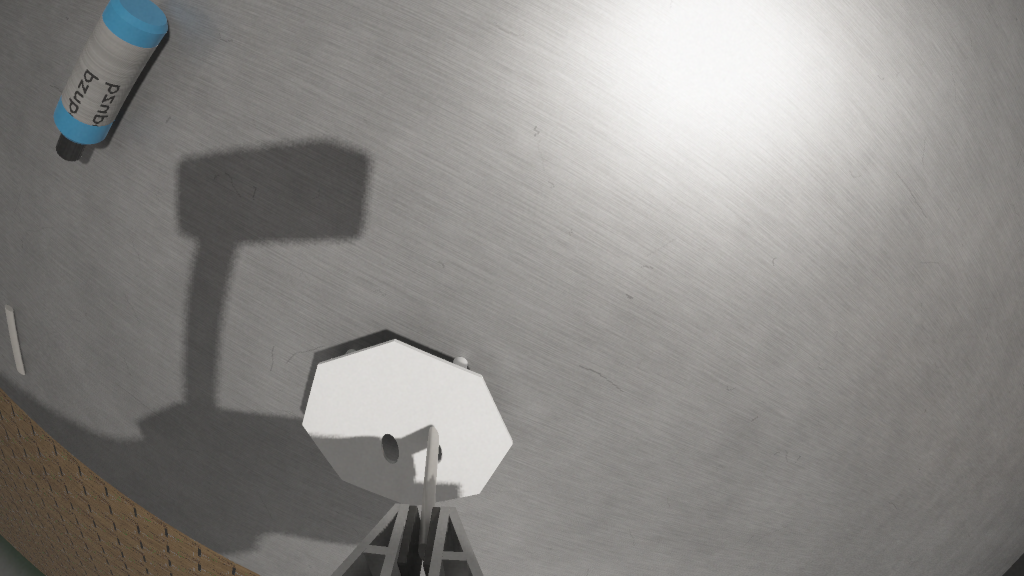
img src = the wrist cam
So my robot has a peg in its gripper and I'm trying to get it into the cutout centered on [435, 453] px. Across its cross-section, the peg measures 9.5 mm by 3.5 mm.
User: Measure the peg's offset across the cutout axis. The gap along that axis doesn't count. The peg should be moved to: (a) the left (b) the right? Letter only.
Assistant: b

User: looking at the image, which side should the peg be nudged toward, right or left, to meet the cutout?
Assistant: right

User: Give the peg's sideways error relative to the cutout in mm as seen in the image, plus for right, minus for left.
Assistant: -2 mm

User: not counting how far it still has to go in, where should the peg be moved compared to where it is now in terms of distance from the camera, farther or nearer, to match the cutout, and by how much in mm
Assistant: farther, 9 mm

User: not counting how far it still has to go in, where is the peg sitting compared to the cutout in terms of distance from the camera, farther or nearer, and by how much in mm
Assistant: nearer, 9 mm

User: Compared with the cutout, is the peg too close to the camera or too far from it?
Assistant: Too close

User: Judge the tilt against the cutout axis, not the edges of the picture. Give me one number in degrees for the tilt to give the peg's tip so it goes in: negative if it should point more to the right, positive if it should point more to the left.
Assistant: -4.6°

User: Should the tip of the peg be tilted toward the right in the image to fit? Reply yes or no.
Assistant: yes

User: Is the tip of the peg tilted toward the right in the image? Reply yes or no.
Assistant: no
